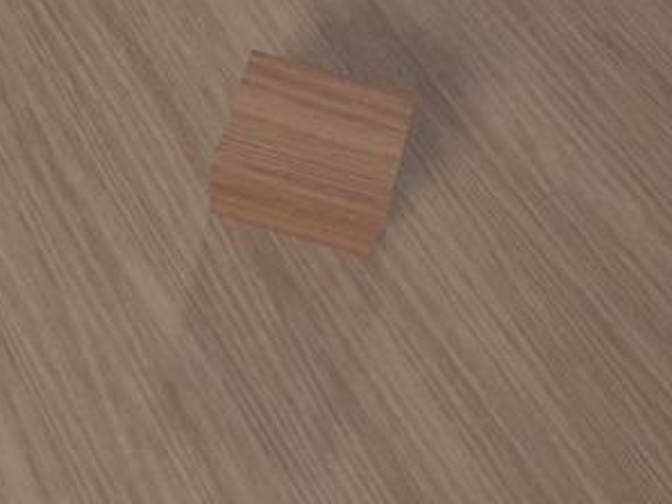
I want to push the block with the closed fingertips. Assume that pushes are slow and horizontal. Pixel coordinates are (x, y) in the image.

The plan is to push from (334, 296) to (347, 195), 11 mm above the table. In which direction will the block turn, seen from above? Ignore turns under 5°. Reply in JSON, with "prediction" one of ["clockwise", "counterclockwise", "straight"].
{"prediction": "counterclockwise"}
